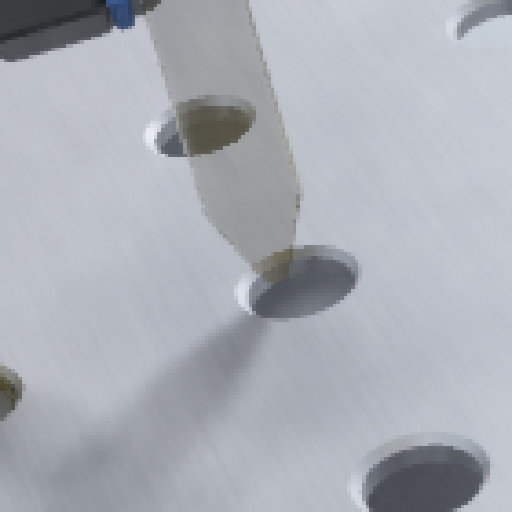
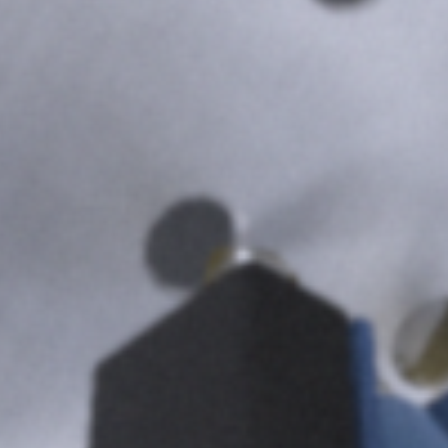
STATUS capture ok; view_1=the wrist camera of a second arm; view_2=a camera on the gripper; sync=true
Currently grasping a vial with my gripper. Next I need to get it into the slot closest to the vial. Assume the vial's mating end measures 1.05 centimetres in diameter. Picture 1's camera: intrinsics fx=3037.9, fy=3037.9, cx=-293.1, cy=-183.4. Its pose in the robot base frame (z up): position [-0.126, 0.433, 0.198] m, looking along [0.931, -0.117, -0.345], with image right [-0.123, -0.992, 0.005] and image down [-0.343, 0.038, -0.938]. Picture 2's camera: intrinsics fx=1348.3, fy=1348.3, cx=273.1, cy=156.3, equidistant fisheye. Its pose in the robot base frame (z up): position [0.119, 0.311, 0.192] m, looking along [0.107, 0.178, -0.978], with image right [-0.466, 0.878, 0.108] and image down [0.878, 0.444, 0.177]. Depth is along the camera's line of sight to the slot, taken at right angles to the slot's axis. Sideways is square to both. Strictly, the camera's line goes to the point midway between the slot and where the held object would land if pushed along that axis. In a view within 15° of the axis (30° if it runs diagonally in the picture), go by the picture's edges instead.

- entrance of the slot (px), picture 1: [297, 281]
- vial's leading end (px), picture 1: [275, 277]
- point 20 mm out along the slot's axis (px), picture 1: [251, 122]
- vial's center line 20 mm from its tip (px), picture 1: [226, 112]
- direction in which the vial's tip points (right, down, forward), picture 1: [0.31, 0.90, 0.31]
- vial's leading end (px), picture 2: [221, 255]
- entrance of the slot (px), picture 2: [197, 247]
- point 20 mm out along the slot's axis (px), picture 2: [262, 319]
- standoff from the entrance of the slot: 2 mm
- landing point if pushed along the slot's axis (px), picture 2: [215, 249]
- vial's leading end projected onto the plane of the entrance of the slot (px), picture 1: [279, 291]
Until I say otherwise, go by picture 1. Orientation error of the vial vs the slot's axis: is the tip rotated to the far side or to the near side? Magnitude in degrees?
near side, 4 deg
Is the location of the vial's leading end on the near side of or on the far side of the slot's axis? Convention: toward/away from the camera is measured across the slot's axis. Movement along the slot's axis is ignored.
near side
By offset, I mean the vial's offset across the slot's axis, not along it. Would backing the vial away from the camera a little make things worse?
No
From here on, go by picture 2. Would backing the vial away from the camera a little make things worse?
Yes
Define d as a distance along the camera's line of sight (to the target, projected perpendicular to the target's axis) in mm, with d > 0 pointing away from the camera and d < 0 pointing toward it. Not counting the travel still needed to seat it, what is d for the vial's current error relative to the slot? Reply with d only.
2
